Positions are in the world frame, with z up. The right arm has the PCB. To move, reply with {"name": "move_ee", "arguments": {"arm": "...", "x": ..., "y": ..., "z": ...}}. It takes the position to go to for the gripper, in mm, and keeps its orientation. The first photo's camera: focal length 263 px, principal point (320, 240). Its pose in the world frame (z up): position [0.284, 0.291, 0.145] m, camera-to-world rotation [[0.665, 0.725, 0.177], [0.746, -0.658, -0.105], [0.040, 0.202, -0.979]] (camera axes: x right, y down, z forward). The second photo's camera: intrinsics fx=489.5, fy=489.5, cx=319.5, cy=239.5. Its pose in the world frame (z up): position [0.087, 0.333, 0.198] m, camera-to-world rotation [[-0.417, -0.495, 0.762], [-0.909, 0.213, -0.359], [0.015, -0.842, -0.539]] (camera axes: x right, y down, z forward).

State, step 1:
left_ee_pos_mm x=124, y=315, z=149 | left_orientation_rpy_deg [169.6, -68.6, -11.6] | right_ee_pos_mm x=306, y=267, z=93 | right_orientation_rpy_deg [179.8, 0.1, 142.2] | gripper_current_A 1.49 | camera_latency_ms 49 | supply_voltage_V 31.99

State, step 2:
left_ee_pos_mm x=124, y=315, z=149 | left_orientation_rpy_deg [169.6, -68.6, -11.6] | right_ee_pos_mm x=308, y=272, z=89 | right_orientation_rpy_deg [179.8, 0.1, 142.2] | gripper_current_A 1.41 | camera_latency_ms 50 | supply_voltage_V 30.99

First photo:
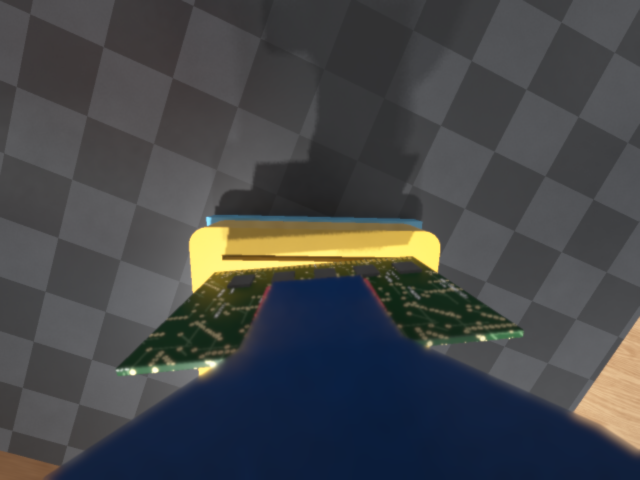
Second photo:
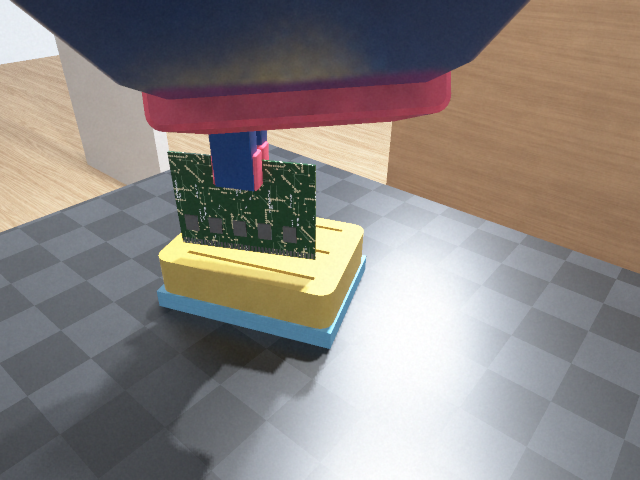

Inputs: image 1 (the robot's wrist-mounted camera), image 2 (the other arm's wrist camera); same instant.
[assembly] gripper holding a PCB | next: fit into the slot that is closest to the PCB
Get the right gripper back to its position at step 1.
{"name": "move_ee", "arguments": {"arm": "right", "x": 306, "y": 267, "z": 93}}
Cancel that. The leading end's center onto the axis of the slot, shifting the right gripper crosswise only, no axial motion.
{"name": "move_ee", "arguments": {"arm": "right", "x": 308, "y": 272, "z": 89}}
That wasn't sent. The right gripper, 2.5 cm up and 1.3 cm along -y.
{"name": "move_ee", "arguments": {"arm": "right", "x": 308, "y": 259, "z": 114}}
